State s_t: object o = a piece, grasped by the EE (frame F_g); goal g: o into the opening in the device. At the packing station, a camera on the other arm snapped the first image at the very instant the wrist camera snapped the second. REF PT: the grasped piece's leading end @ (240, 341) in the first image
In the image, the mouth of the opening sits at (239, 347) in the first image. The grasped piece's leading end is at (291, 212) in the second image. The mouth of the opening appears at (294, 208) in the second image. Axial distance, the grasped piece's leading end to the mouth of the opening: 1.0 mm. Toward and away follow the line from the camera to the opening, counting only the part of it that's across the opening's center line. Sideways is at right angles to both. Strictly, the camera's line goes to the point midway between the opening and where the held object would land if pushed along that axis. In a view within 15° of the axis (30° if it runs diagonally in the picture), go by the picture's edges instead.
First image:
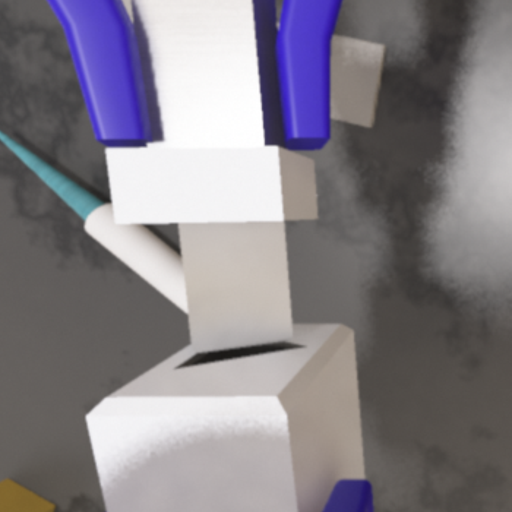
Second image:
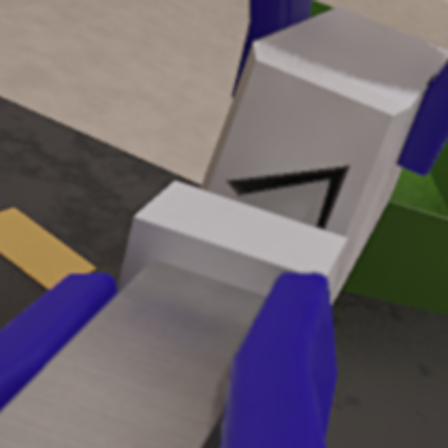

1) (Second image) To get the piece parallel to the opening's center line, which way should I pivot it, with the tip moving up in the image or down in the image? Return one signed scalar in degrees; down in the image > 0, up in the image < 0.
5
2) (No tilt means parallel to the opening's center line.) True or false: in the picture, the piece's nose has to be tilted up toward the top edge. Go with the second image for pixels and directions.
False
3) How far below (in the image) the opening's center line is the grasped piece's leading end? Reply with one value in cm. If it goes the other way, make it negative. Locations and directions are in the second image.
0.0
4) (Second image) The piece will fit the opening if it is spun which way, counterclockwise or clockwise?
clockwise
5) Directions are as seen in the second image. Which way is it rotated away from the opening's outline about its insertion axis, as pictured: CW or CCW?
CCW
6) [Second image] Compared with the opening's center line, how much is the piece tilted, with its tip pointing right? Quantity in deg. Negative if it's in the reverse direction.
2
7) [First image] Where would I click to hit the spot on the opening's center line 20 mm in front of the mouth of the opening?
(226, 247)
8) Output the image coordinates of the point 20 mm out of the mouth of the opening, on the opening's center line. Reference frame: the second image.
(257, 250)
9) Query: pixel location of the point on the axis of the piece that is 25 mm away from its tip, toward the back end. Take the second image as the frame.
(239, 282)
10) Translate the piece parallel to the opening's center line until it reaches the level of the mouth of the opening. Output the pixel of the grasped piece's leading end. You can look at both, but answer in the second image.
(293, 210)
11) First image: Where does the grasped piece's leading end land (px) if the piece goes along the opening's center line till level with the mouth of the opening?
(240, 346)
